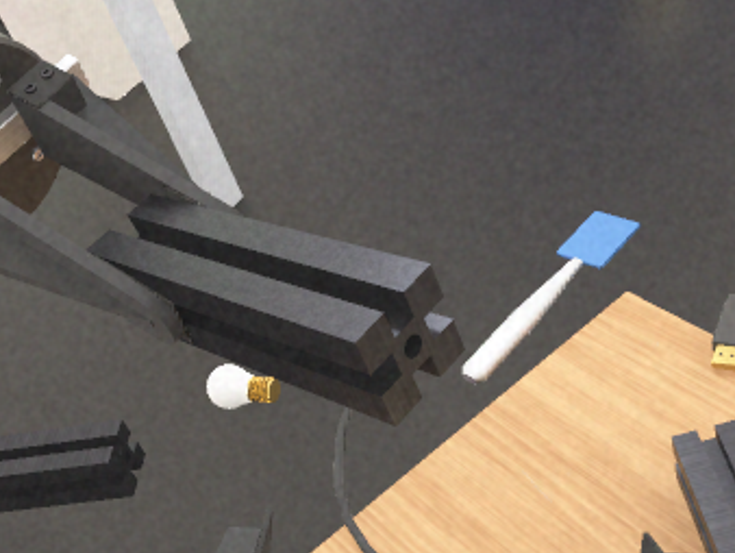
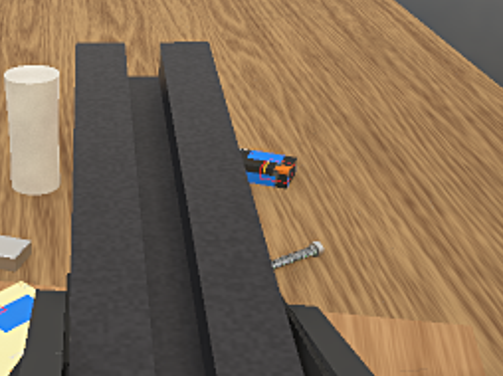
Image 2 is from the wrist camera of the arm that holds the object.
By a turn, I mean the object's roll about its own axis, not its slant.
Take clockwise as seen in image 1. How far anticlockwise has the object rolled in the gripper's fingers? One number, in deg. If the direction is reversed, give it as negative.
-4
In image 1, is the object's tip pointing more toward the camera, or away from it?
toward
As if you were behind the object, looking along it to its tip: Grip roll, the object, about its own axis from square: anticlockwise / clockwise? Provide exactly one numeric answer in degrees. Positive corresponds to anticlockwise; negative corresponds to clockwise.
4
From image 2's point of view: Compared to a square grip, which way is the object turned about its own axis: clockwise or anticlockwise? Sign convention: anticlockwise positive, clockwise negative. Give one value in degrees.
4
